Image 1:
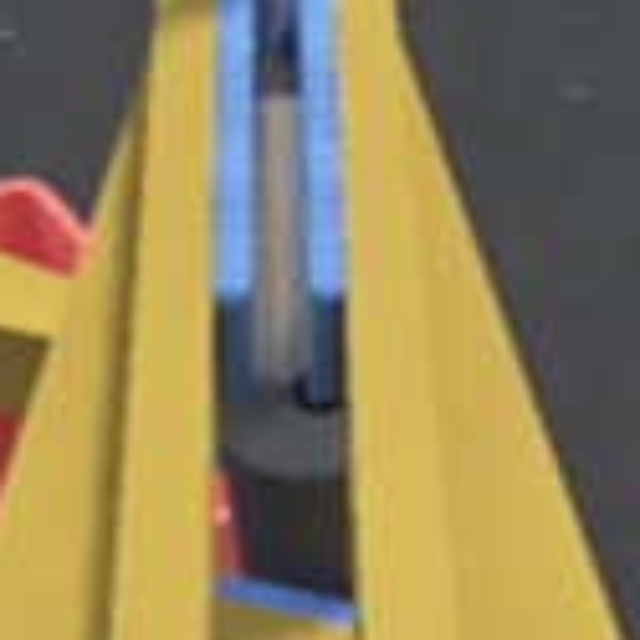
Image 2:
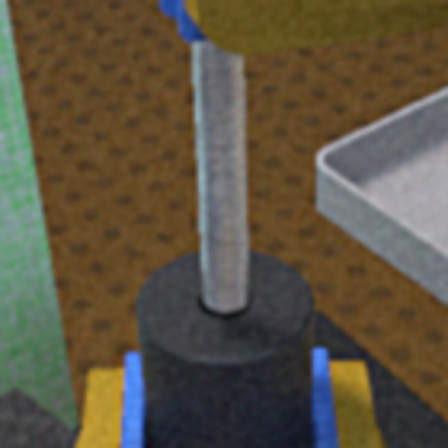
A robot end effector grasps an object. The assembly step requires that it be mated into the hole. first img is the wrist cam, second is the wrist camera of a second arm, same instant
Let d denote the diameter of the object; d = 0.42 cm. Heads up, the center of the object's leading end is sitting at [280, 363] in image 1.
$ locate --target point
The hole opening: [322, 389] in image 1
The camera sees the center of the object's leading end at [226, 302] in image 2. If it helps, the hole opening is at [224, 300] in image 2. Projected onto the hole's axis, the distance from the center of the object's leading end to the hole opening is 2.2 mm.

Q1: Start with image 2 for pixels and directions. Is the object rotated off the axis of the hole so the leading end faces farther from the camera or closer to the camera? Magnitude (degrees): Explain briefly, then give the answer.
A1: If it were straight, the object would be seen about 50° from end-on
It's seen about 56° from end-on
Its tail end leans 56 - 50 = 6° farther from the camera, so its leading end points closer to the camera
So: closer, 6°
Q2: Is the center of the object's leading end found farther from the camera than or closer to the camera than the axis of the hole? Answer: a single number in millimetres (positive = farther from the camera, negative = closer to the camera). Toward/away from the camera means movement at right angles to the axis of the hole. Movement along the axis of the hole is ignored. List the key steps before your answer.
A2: Image 2: leading end at [226, 302], hole at [224, 300]
Image 1: leading end at [280, 363], hole at [322, 389]
Let g be the gap along the axis, d the offset away from image 2's camera, and s the offset to the right in image 2
s ≈ 0.1 mm
In image 2 it looks -0.2 mm out along the axis: 0.77 g + 0.64 d = -0.2
In image 1 it looks -2.9 mm across the axis (right is positive): 0.93 d - 0.37 s = -2.9
Solving: g = 2.3 mm, d = -3.1 mm
So: -3.1
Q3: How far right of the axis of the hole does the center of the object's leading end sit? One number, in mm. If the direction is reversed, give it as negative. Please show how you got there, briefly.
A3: Leading end at [226, 302], hole at [224, 300]
Gap along the axis ≈ 2.2 mm
Pushed straight in, it lands at [226, 321]
Its miss has a component of 1.3 px right
Scale that way ≈ 10.56 px/mm
Offset = 1.3 / 10.56 = 0.1 mm
So: +0.1
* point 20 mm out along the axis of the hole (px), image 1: [293, 185]
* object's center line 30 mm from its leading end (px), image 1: [275, 48]
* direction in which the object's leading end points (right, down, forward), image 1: [0.00, 0.78, 0.62]
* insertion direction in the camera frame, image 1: [0.11, 0.80, 0.59]
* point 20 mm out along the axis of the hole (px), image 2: [219, 122]
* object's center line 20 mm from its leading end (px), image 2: [219, 106]
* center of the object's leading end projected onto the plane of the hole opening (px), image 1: [283, 385]
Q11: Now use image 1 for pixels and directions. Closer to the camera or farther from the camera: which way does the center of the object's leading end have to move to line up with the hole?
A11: closer
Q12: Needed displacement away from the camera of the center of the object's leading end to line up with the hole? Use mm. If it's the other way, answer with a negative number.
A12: -1.1
